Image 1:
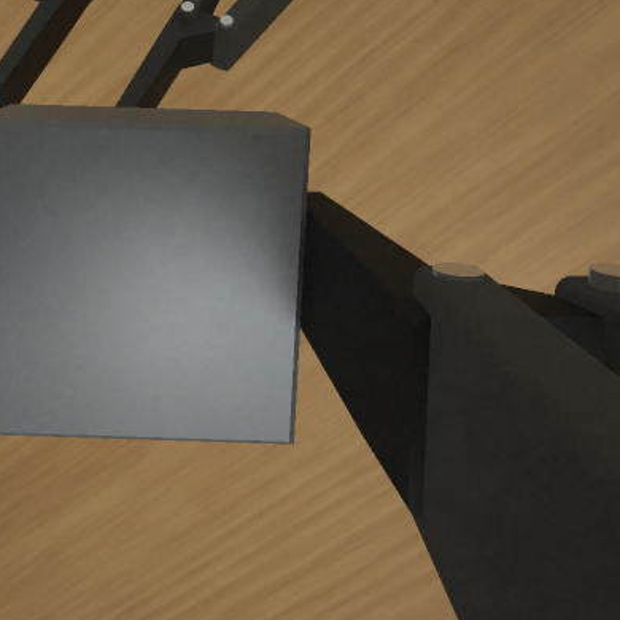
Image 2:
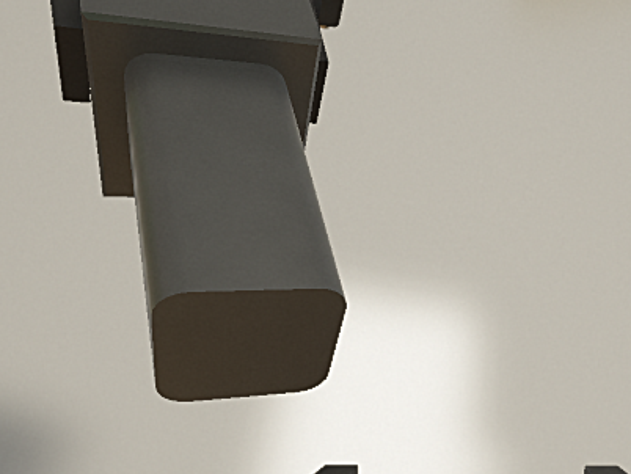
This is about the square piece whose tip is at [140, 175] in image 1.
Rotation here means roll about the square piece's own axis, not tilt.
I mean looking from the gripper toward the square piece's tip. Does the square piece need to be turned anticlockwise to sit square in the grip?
yes
